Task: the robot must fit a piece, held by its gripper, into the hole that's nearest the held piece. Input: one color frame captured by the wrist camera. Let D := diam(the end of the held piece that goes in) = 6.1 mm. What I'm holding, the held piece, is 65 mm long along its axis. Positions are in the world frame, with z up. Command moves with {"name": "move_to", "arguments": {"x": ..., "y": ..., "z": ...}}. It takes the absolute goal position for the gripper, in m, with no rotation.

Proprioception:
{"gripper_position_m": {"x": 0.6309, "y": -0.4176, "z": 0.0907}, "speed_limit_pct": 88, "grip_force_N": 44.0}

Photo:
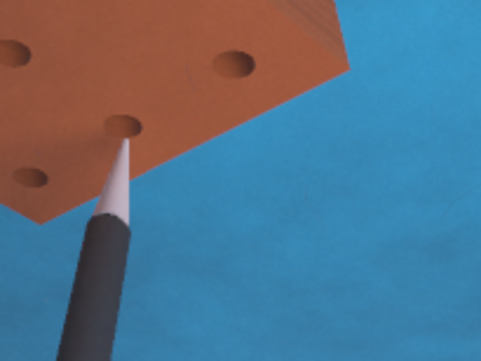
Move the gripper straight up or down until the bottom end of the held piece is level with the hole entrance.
{"name": "move_to", "arguments": {"x": 0.6309, "y": -0.4176, "z": 0.0881}}
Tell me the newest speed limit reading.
88%
